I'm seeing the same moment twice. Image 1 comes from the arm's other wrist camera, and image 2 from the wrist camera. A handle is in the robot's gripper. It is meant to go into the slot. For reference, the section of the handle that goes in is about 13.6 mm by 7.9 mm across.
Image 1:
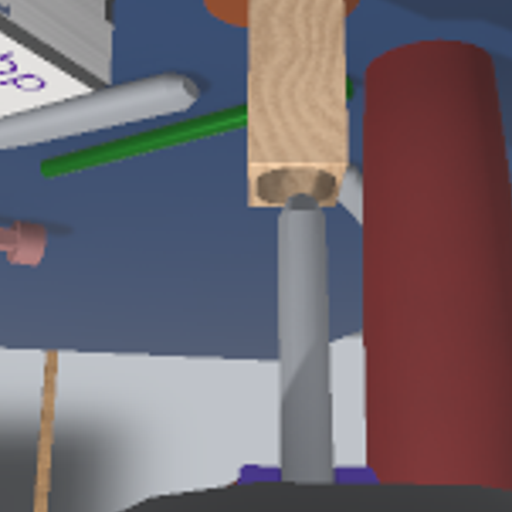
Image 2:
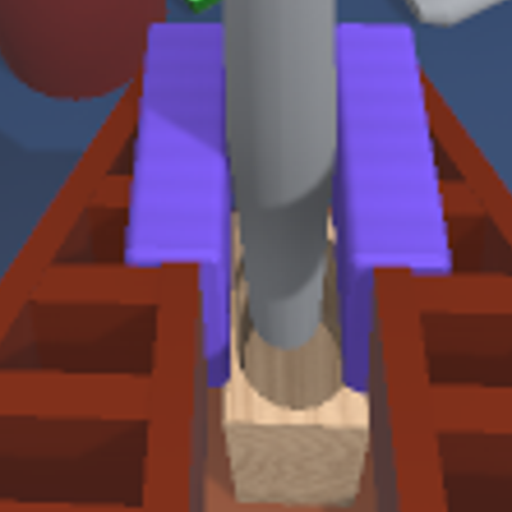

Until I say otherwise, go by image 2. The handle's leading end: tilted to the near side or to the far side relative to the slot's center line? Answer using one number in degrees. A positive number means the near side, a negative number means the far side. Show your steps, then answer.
If it were straight, the handle would be seen about 16° from end-on
It's seen about 12° from end-on
Its rear end leans 16 - 12 = 4° to the near side, so its leading end points to the far side
Answer: -4
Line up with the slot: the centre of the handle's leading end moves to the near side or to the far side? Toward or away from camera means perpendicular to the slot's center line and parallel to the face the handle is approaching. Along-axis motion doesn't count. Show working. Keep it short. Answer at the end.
Image 2: leading end at x=284, y=287, slot at x=293, y=311
Image 1: leading end at x=300, y=203, slot at x=295, y=187
Let g be the gap along the axis, d the offset away from image 2's camera, and s the offset to the right in image 2
s ≈ -1.1 mm
In image 2 it looks 2.3 mm out along the axis: 0.26 g + 0.96 d + 0.01 s = 2.3
In image 1 it looks 2.7 mm out along the axis: 0.94 g + 0.34 d - 0.03 s = 2.7
Solving: g = 2.2 mm, d = 1.8 mm
Answer: near side
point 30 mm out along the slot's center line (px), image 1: x=297, y=362
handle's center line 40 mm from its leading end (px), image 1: x=305, y=439
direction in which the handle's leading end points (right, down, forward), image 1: [0.01, -0.93, 0.36]
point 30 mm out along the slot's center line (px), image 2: x=294, y=216
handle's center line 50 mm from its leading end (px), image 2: x=281, y=143
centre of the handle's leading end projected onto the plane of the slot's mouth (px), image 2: x=284, y=293
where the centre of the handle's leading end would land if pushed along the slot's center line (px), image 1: x=300, y=191
